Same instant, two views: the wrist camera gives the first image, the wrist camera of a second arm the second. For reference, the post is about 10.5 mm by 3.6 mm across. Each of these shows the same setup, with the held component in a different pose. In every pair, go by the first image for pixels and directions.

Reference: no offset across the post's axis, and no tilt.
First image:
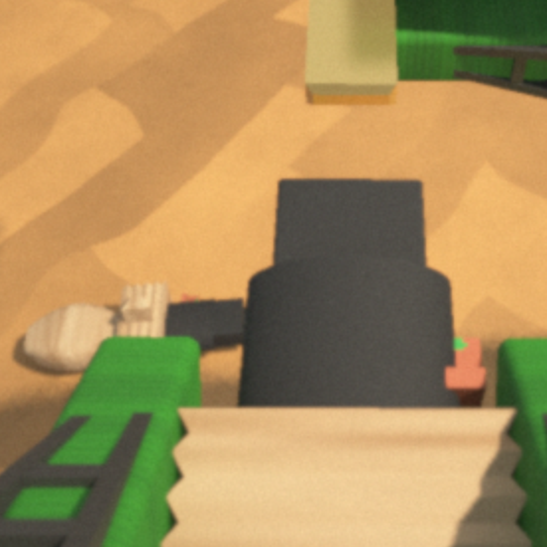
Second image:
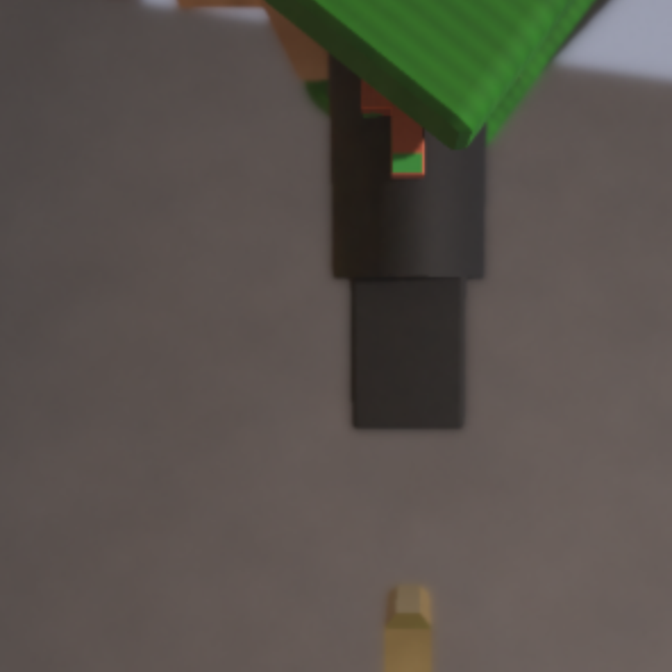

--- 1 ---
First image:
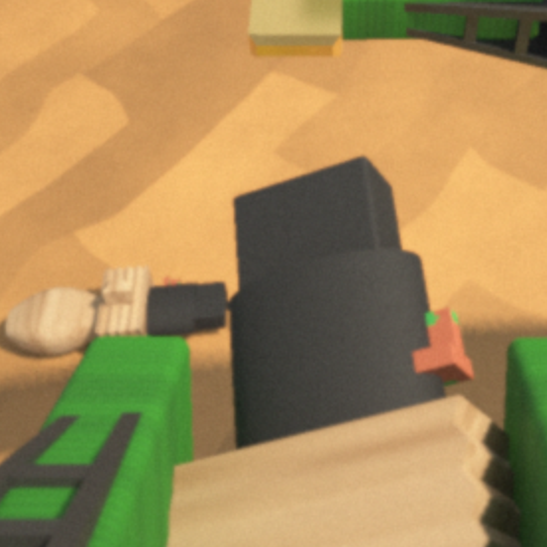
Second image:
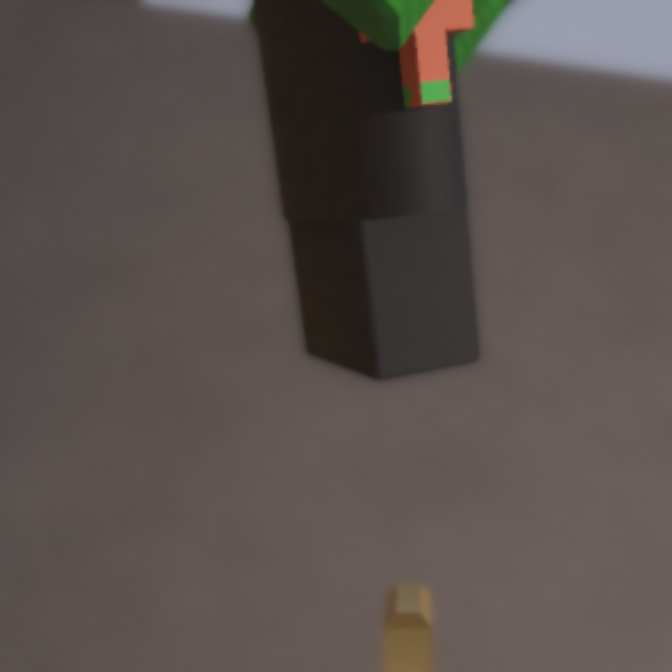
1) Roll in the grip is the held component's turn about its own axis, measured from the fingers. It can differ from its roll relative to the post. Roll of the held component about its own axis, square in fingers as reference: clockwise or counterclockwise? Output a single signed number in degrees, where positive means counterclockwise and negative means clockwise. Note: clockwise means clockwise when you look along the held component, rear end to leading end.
23
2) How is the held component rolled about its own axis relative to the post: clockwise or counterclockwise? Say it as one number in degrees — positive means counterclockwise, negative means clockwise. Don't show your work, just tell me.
23

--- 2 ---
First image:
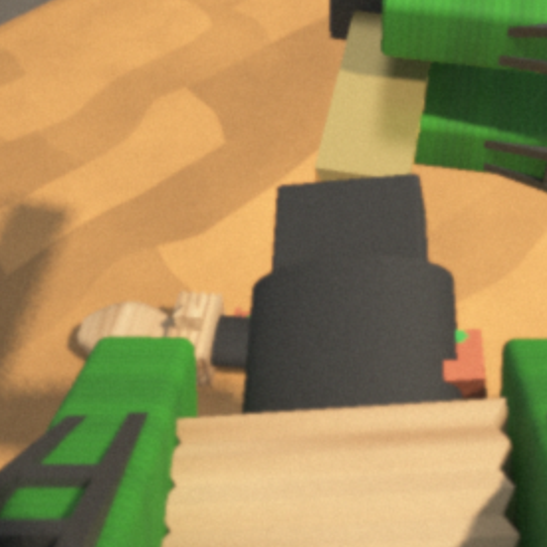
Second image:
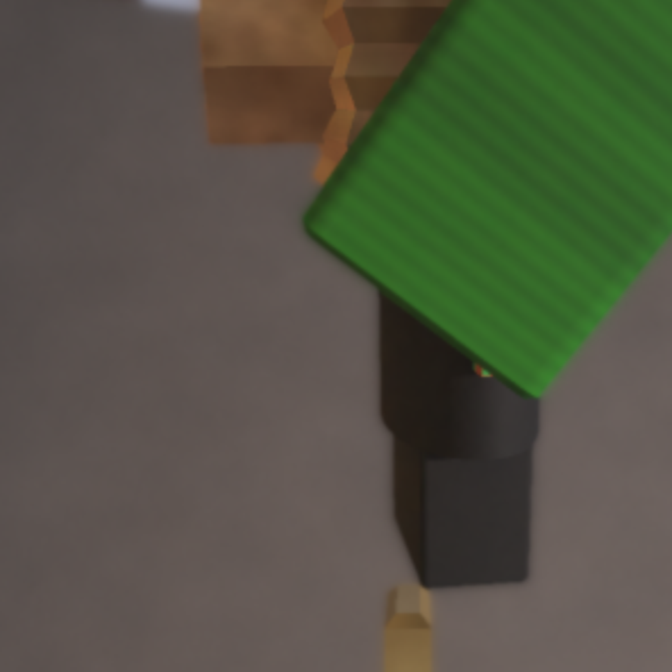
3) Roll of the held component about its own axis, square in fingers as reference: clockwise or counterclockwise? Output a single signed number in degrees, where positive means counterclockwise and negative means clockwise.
9
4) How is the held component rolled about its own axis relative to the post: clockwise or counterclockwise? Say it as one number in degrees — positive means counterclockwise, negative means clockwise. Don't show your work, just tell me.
9

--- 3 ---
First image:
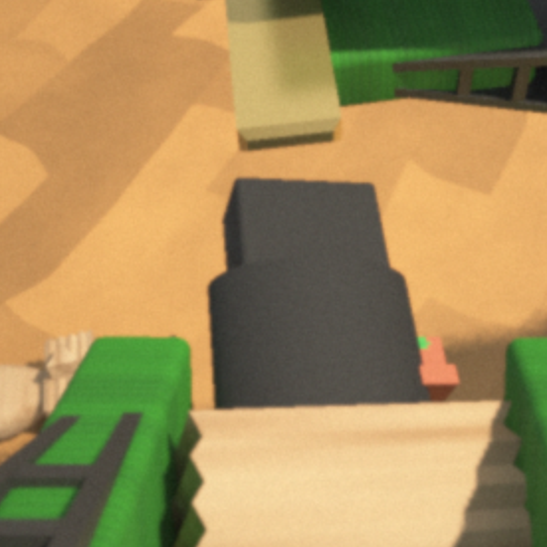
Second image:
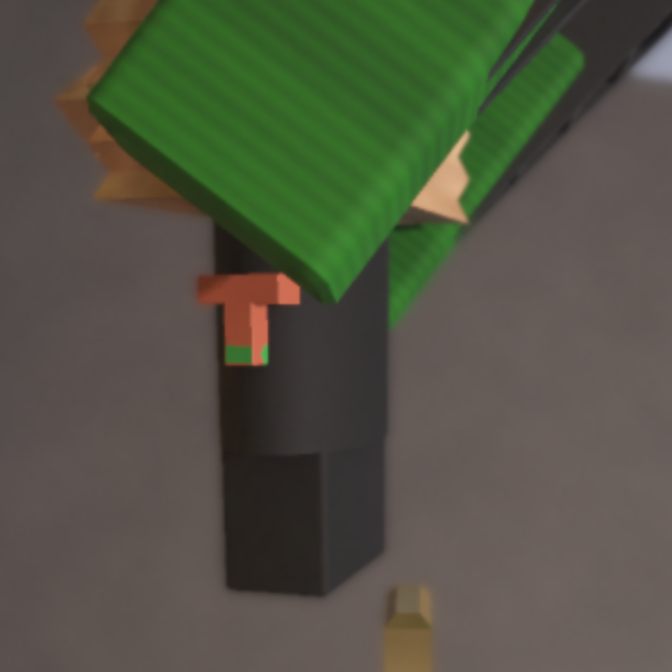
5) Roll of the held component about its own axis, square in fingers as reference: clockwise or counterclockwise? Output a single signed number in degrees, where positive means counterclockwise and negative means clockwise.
-15
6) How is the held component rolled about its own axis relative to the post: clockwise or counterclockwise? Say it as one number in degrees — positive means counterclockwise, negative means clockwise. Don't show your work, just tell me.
-15

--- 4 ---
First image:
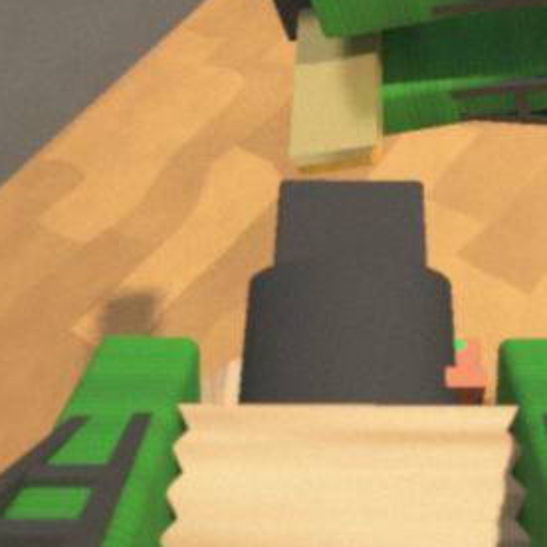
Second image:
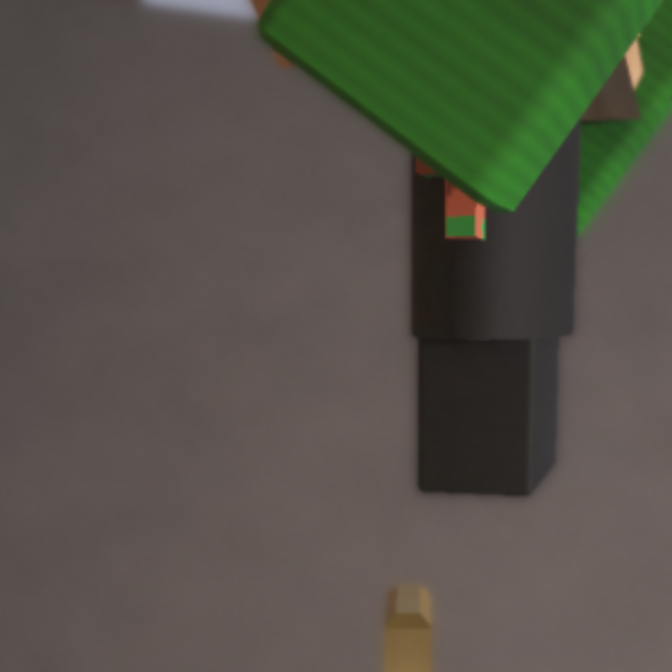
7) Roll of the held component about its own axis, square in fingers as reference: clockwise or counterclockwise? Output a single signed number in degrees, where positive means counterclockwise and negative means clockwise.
0
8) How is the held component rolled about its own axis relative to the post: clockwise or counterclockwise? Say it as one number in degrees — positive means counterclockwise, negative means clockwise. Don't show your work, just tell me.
-14
